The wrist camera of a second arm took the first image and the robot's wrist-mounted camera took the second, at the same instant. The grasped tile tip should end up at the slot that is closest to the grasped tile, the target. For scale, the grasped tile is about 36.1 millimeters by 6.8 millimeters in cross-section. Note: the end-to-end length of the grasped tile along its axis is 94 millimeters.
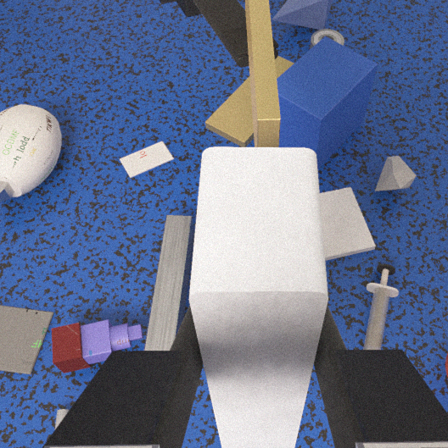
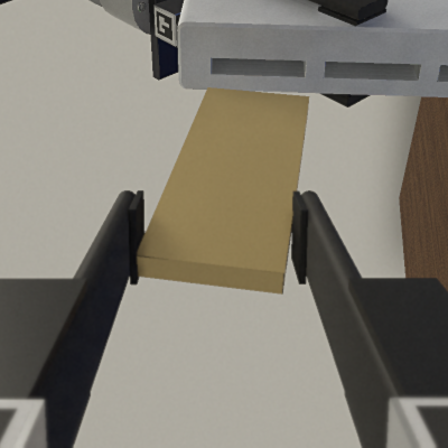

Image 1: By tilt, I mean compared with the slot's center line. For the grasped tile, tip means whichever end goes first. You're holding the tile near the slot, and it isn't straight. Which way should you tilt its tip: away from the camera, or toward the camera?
toward
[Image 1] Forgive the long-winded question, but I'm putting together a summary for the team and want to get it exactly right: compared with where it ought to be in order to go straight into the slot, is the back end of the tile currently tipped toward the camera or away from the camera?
Toward
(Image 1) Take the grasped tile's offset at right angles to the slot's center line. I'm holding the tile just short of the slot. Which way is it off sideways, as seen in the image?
Left.
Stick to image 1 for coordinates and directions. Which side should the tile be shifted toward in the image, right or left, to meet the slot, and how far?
Right, 1 mm
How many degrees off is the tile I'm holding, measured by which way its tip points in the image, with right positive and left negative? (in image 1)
3°
